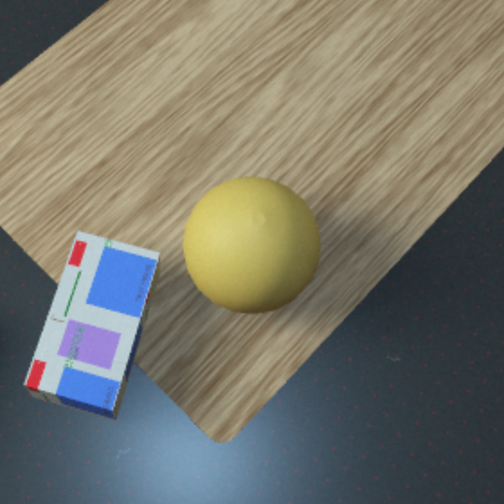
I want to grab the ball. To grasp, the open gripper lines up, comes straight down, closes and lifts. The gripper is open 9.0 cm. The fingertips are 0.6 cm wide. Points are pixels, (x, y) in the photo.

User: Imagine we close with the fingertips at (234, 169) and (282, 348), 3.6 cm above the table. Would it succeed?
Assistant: Yes.
